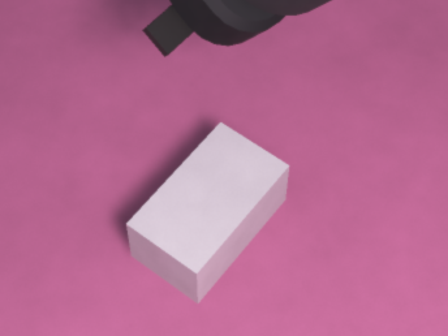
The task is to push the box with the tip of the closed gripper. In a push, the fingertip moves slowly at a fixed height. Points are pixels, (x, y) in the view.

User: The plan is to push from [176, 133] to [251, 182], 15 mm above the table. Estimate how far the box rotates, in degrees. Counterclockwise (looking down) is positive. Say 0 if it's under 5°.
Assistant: -53

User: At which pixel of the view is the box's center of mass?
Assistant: [209, 211]

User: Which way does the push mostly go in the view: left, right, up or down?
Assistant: right
